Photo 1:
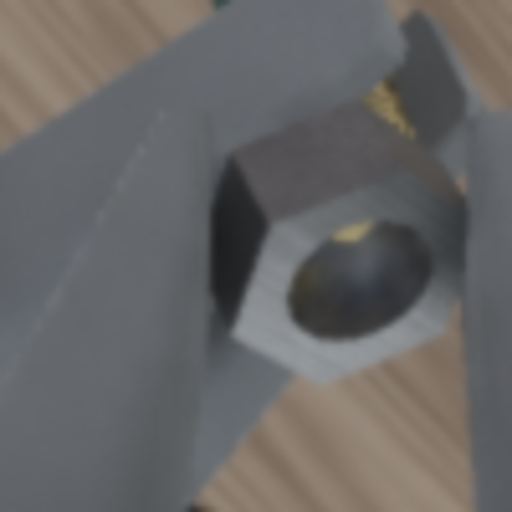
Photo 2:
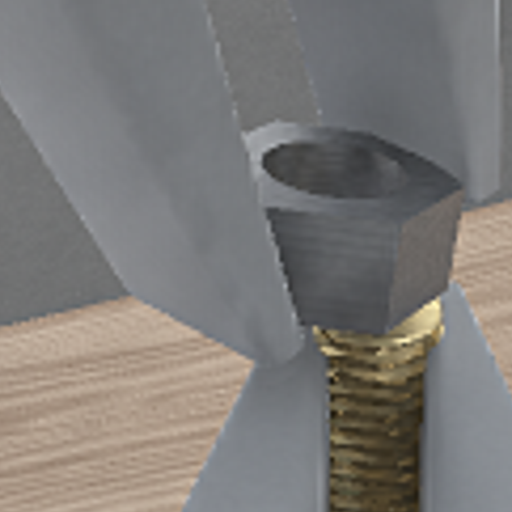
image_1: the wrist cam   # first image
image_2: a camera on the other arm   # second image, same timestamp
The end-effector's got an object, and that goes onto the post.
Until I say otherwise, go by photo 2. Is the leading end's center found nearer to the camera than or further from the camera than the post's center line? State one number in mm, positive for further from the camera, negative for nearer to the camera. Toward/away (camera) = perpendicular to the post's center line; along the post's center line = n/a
-1.4
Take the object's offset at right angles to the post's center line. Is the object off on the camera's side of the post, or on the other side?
the camera's side
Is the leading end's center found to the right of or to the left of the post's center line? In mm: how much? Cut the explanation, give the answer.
4.2 mm left
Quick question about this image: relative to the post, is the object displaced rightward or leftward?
It's displaced leftward.
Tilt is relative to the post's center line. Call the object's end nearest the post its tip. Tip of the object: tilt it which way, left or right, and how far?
8° to the right
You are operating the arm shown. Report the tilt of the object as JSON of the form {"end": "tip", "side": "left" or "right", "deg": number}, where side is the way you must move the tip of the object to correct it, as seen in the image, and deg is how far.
{"end": "tip", "side": "right", "deg": 8}
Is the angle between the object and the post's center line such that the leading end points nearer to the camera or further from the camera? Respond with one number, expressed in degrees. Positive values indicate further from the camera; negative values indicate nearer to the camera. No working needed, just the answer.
-7
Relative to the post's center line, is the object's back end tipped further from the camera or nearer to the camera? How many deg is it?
7° further
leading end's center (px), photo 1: (316, 205)
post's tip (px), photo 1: (362, 193)
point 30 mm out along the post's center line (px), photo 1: (462, 498)
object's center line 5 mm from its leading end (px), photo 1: (342, 250)
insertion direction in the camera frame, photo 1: [-0.16, -0.46, 0.88]
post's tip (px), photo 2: (377, 305)
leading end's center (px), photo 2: (319, 277)
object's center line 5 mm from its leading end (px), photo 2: (328, 214)
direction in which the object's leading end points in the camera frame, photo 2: [-0.13, 0.94, 0.32]
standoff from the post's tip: 3.4 mm
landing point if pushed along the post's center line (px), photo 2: (320, 316)
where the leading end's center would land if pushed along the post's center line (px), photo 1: (308, 176)
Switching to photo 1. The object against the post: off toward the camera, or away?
toward the camera
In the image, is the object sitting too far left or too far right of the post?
Left
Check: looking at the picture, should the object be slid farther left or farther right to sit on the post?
Farther right
